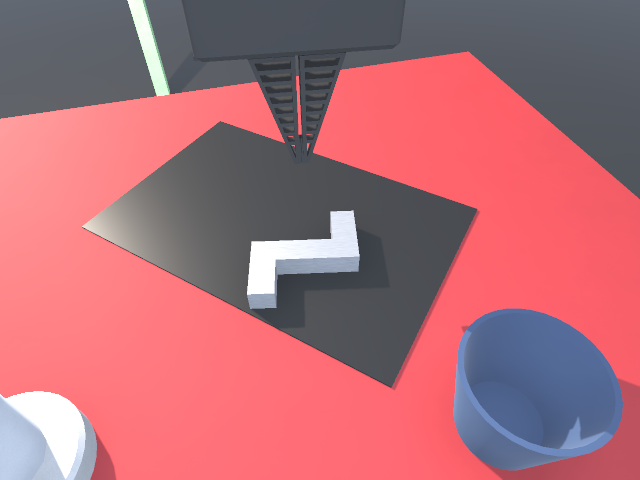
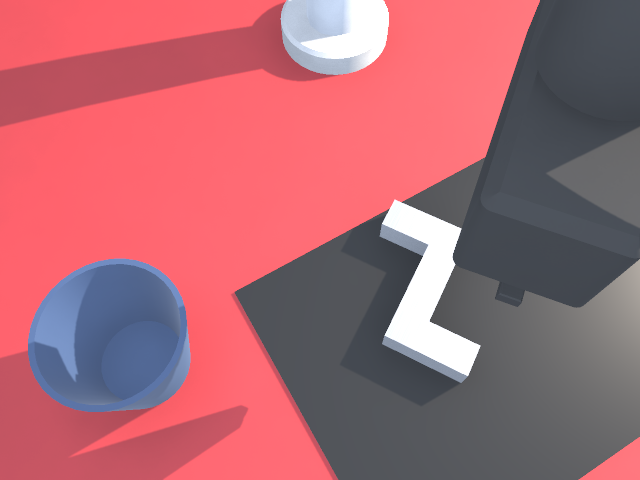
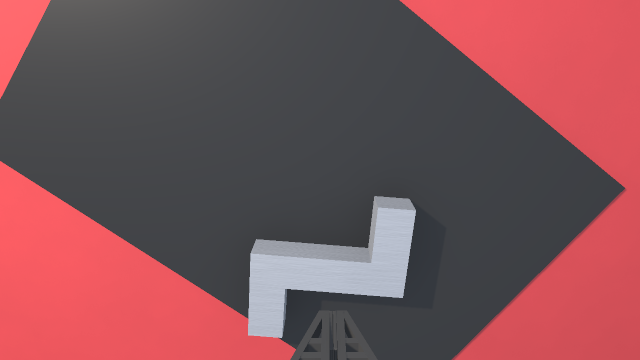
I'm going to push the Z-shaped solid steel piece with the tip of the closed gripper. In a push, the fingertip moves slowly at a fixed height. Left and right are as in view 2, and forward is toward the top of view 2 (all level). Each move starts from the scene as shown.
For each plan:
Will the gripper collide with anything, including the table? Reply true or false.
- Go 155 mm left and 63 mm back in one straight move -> false
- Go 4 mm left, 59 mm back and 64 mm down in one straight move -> false
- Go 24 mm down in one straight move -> false
